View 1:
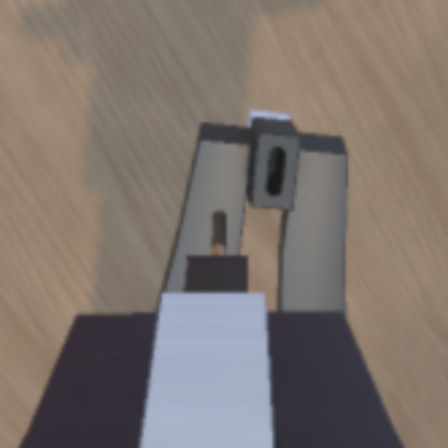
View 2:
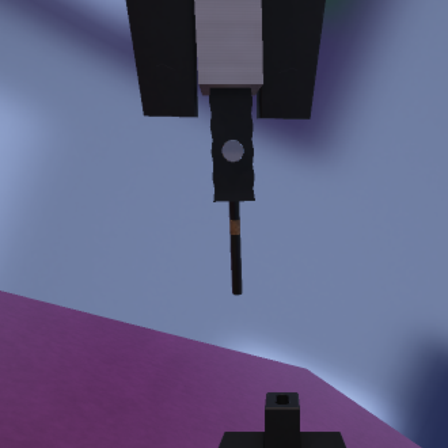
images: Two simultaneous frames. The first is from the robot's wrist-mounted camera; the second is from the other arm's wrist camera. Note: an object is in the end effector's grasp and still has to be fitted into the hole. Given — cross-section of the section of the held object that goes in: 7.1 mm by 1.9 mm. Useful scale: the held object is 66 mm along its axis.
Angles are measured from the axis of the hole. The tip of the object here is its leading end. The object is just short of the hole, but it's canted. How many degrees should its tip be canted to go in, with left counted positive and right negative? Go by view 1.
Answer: +2°
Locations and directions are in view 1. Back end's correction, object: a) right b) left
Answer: a
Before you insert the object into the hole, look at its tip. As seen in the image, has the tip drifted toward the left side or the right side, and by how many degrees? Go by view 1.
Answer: The right side, 2 degrees
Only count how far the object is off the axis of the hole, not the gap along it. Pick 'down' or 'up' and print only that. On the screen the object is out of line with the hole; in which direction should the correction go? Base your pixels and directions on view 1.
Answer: up
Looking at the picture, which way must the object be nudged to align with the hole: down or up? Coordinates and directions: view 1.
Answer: Up
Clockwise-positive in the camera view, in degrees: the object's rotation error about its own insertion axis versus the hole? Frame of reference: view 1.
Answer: -6°
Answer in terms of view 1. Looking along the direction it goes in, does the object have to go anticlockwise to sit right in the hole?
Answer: No
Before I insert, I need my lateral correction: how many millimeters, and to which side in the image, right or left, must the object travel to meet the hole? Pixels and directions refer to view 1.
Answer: 9 mm, right
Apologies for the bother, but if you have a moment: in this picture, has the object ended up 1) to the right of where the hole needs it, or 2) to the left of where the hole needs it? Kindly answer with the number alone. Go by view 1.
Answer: 2
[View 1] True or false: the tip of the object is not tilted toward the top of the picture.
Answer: False
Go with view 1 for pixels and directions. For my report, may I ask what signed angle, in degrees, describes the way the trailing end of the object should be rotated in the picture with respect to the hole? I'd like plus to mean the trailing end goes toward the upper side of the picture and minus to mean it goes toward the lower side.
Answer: +11°
